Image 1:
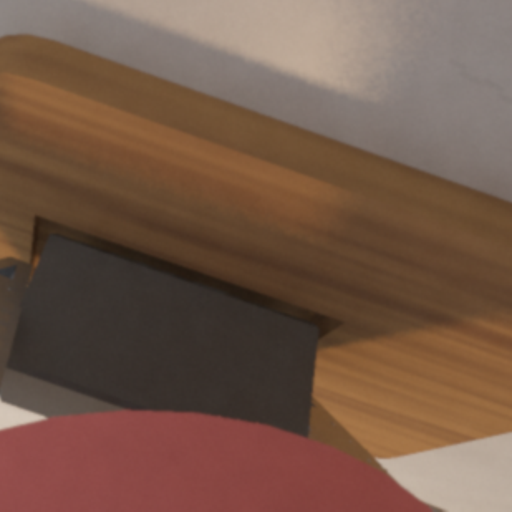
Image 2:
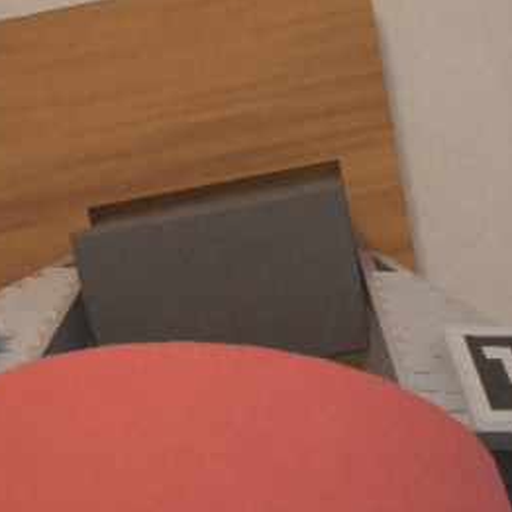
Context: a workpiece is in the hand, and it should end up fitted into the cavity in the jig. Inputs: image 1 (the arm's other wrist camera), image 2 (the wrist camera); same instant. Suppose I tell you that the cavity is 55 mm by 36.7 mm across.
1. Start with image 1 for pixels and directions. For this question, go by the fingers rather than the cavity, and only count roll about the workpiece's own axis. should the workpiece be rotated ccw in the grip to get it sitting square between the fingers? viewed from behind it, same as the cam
no
